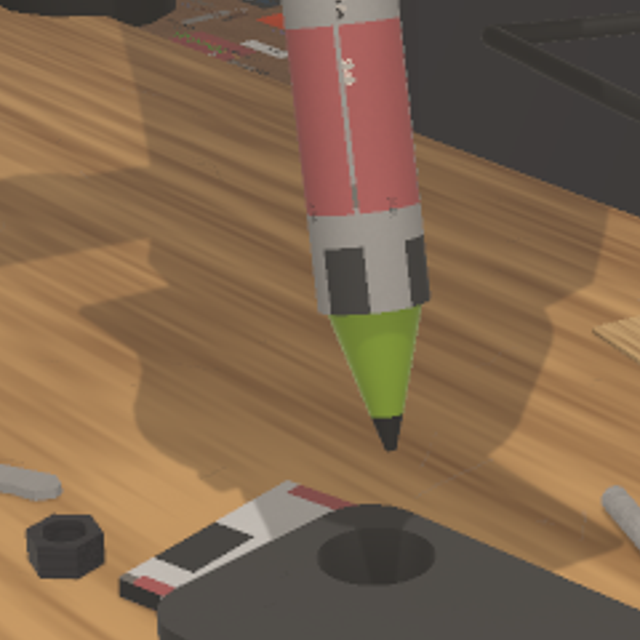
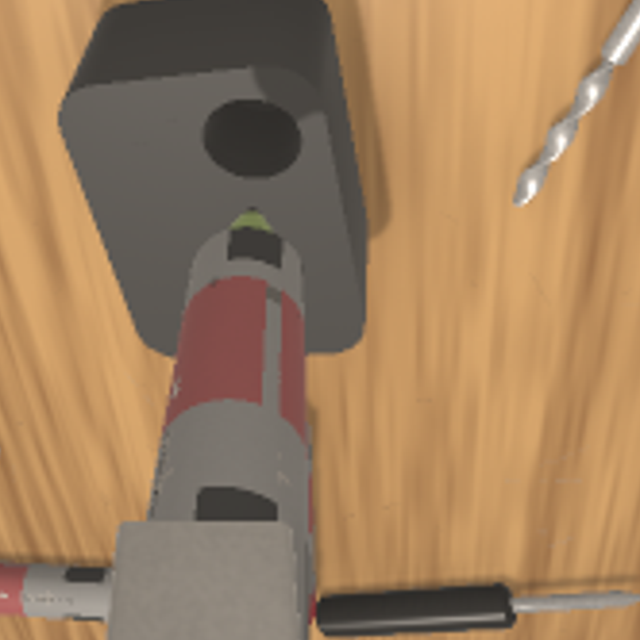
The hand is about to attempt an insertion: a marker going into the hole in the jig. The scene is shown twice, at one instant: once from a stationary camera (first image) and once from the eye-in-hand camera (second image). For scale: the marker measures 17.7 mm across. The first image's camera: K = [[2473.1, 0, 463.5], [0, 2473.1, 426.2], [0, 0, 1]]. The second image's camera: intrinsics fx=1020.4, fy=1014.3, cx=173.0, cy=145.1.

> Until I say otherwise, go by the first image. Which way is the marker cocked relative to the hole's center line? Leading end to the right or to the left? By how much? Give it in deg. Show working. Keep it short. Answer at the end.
Leading end at x=390, y=450
50 mm back along its center line: x=355, y=133
If it were straight, that would be at x=383, y=149
The difference has a component of 28.5 px to the left
At about 6.62 px/mm, that's 28.5 / 6.62 = 4.3 mm
Its rear end leans asin(4.3 / 50) = 5° that way, so its leading end points to the right
So: Right, 5°
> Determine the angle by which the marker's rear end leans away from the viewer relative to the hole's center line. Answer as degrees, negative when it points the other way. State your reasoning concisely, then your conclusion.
If it were straight, the marker would be seen about 63° from end-on
It's seen about 78° from end-on
Its rear end leans 78 - 63 = 15° away from the viewer, so its leading end points toward the viewer
So: 15
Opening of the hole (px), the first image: x=376, y=556
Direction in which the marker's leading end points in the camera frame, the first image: [0.10, 0.97, 0.20]
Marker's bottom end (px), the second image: x=252, y=211
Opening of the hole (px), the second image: x=251, y=139
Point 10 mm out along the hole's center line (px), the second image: x=245, y=172
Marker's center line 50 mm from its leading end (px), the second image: x=239, y=376
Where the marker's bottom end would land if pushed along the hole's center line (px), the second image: x=263, y=146
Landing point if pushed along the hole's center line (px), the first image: x=393, y=555
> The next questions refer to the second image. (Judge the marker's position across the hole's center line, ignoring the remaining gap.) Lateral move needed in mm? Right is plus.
-2.5 mm
